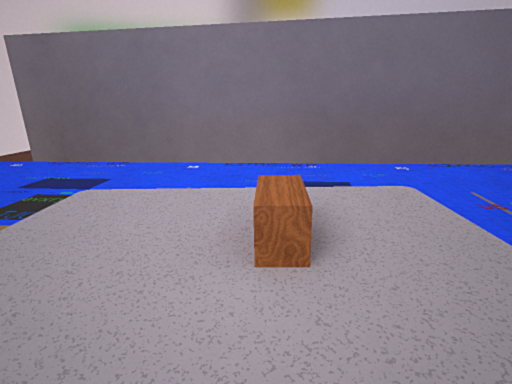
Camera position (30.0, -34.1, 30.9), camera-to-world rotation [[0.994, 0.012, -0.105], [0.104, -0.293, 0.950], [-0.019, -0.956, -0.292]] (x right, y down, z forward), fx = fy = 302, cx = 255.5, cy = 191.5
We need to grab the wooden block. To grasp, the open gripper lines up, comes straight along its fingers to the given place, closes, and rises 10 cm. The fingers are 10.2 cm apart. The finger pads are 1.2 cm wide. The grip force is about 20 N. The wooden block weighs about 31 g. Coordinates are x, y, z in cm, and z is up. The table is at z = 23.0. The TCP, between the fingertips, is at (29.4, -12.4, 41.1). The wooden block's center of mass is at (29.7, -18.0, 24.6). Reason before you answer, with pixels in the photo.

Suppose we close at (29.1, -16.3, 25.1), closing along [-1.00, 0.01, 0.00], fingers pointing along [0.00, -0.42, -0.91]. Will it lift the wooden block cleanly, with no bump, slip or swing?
Open fingertips: (193, 196) and (358, 199)
Their height above the table: 2.1 cm
Way in: clear.
The fingers overlap it by 1.5 cm from their tips.
Width at the pads: 2.8 cm
Once gripped, the pads press on it head-on.
Weight: about 31 g
Center of mass: (280, 215)
The pads can hold that.
Answer: Yes
